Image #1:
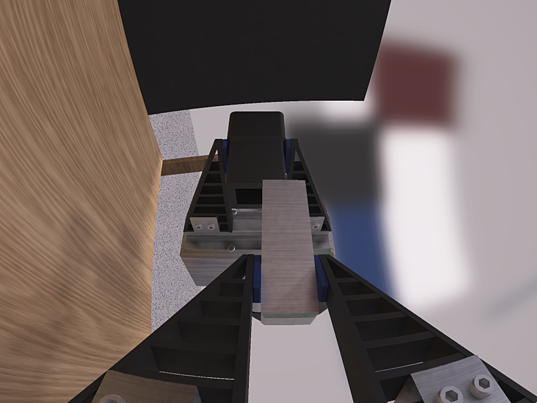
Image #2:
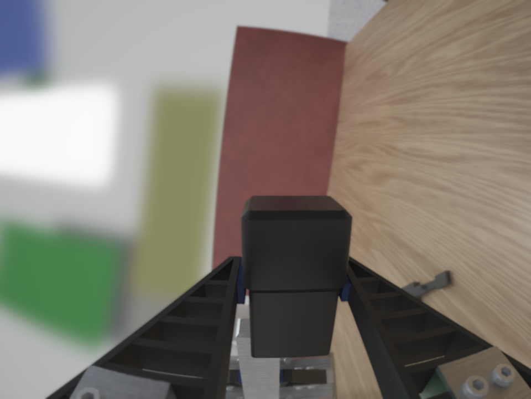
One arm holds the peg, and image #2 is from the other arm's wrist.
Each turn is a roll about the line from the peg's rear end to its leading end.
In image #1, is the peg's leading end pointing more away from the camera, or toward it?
Away
